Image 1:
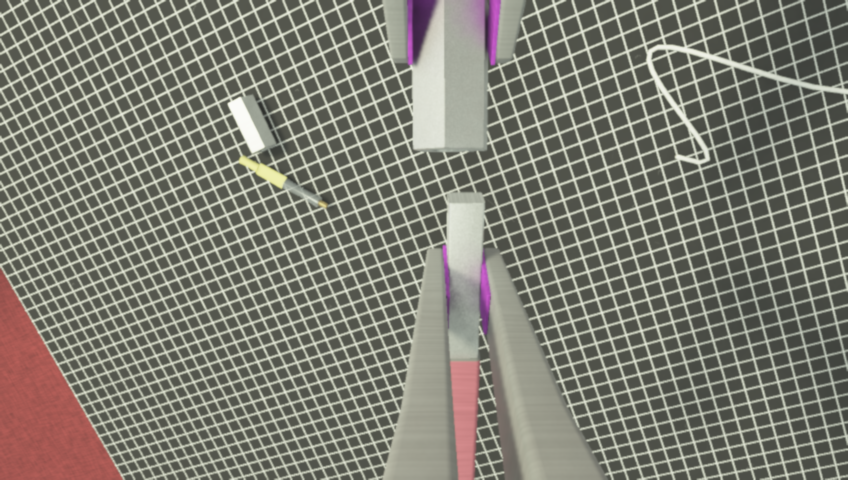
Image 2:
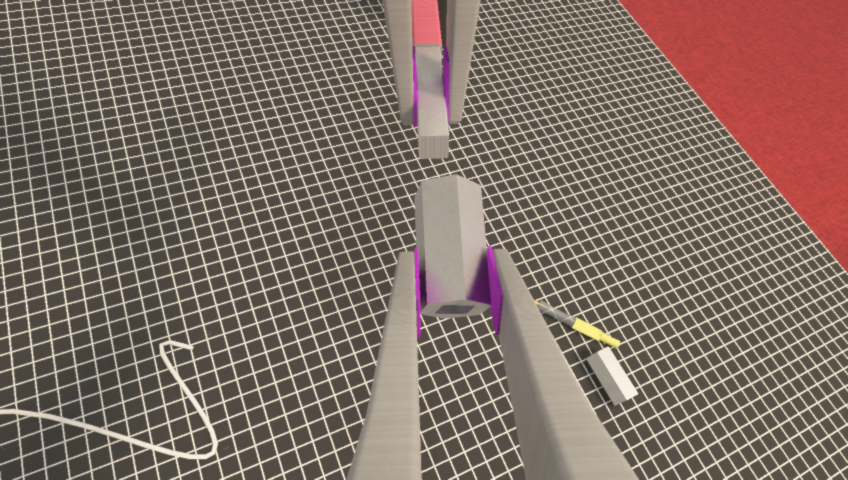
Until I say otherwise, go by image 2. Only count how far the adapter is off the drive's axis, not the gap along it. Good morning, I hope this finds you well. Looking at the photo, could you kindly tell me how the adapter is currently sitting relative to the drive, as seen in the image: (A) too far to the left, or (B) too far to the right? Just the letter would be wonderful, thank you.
B

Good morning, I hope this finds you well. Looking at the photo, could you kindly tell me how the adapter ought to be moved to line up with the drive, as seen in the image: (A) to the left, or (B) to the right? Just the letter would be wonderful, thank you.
A

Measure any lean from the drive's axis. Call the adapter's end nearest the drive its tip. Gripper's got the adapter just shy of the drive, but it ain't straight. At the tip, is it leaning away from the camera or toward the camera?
Toward

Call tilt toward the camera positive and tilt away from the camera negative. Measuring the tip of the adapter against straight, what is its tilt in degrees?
+15°

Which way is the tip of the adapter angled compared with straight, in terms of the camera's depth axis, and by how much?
Toward the camera, 15°

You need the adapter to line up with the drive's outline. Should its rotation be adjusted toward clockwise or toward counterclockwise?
It should be adjusted toward counterclockwise.

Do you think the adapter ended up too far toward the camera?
No

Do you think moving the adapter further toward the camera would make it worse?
No
